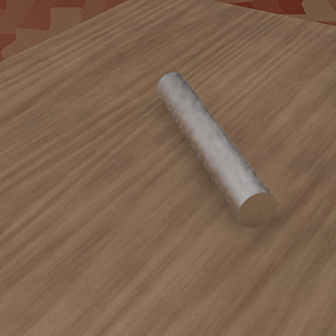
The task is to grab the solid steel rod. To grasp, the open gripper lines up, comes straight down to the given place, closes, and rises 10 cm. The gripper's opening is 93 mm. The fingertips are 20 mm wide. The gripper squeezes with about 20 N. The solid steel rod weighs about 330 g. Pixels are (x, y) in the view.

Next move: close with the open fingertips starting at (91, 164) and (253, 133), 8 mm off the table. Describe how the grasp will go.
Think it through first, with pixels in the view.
Way in: clear.
The fingers overlap it by 12 mm from their tips.
Width at the pads: 19 mm
Once gripped, the pads press on it head-on.
Weight: about 330 g
Center of mass: (208, 139), 0 mm horizontally from the middle of where it's gripped
The pads can hold that.
Answer: It's held firmly, and lifts cleanly.
